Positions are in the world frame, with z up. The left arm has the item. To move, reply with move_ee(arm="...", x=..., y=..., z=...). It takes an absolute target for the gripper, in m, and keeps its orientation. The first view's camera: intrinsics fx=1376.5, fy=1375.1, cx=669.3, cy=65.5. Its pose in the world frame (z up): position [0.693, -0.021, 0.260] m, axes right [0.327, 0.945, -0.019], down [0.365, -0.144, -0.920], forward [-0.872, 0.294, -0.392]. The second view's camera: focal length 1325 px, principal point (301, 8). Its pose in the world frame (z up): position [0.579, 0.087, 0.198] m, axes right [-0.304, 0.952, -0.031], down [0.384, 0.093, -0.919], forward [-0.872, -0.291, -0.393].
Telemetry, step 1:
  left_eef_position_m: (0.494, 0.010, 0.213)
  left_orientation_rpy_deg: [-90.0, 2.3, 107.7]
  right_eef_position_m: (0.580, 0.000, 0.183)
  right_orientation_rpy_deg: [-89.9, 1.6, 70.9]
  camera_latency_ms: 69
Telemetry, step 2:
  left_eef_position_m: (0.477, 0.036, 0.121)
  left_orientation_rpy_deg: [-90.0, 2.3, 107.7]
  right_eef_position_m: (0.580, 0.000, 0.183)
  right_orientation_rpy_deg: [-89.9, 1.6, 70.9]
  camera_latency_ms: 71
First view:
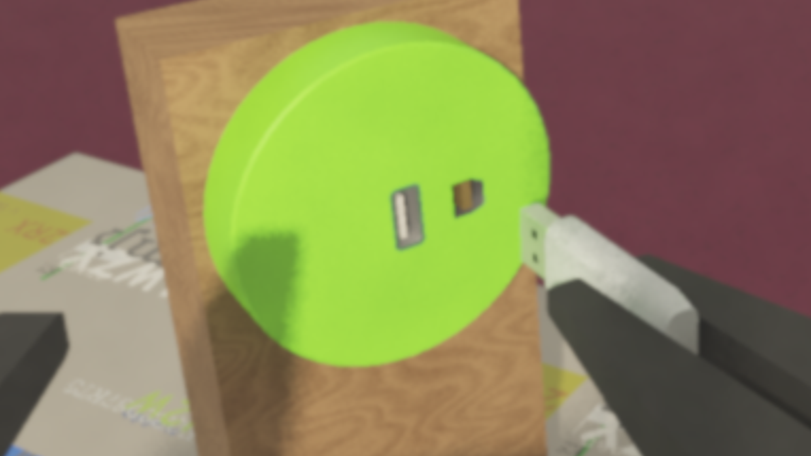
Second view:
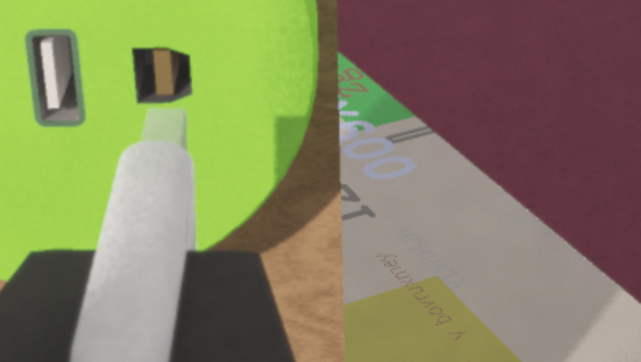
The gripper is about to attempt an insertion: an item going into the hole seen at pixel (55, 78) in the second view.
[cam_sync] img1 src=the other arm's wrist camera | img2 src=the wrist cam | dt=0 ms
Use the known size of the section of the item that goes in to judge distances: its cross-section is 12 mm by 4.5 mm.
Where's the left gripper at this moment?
(0.477, 0.036, 0.121)
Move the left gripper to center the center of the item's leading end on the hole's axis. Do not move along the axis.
move_ee(arm="left", x=0.482, y=0.020, z=0.121)
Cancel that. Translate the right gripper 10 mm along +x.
move_ee(arm="right", x=0.590, y=0.000, z=0.183)
